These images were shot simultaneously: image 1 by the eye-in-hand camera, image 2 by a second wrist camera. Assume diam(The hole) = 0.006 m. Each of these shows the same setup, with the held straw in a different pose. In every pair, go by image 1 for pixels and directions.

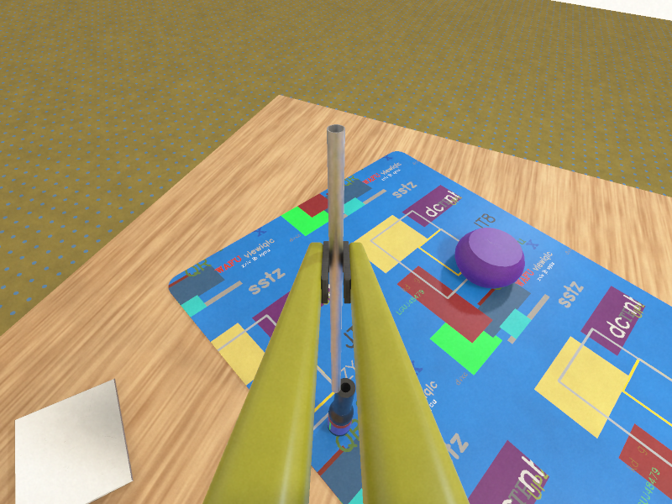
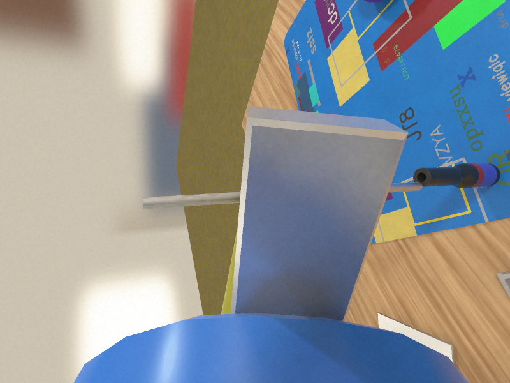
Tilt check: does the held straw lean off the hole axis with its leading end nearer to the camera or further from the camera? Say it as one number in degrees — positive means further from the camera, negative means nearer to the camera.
-4
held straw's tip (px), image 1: (336, 388)
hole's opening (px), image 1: (345, 387)
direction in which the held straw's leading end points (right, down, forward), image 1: [0.00, 0.72, 0.70]
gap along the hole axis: 0.4 mm

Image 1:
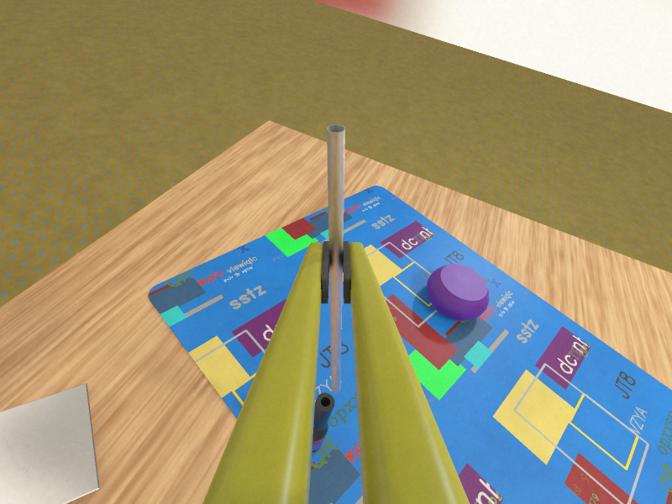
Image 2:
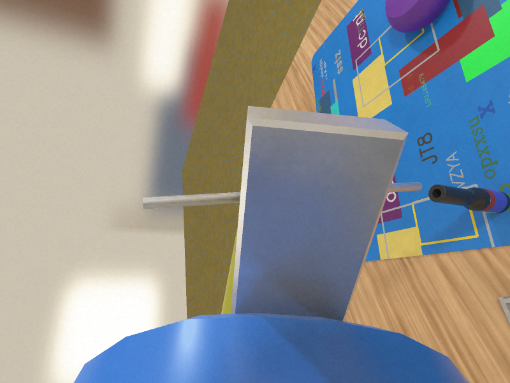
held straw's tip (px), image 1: (336, 388)
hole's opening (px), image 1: (325, 401)
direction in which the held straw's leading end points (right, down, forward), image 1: [0.00, 0.72, 0.70]
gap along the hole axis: 19.7 mm

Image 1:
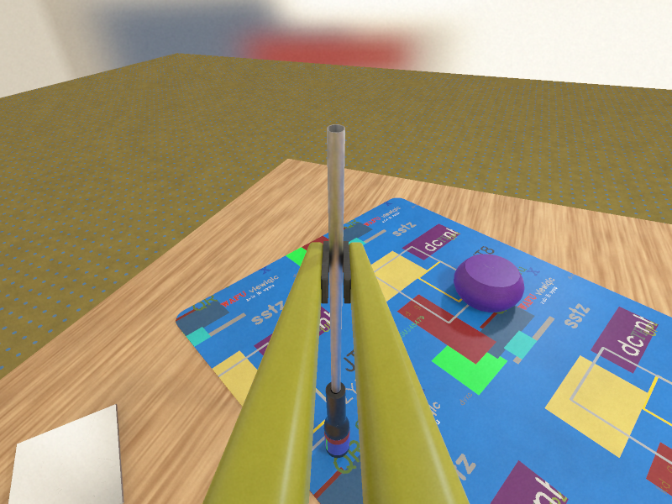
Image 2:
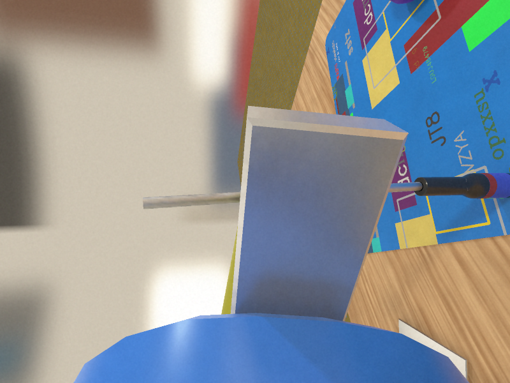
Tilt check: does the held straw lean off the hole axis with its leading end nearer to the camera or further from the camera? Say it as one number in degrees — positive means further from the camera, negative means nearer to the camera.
+7
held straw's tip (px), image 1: (336, 388)
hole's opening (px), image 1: (335, 389)
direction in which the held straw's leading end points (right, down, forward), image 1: [0.00, 0.72, 0.70]
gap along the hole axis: 0.8 mm

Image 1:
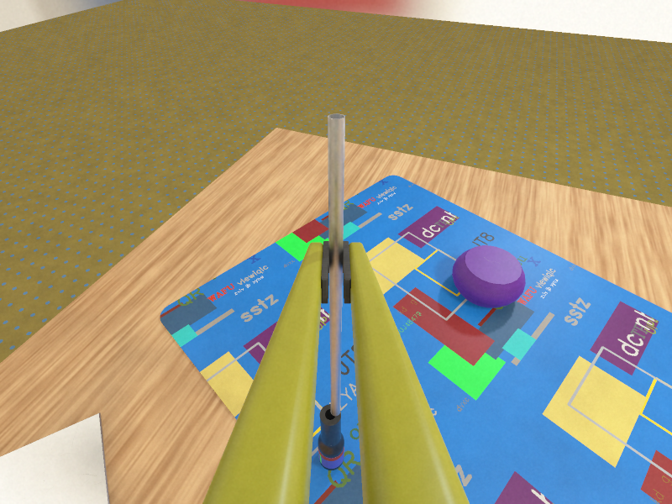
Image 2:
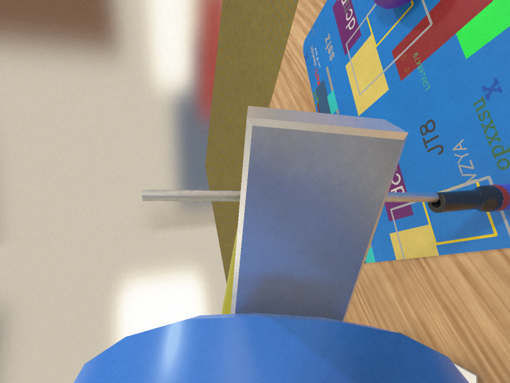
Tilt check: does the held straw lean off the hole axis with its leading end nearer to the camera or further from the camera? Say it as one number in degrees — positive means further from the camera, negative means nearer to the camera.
-7
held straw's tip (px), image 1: (335, 411)
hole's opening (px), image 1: (330, 414)
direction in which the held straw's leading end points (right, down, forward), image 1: [0.00, 0.80, 0.59]
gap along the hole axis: 0.5 mm
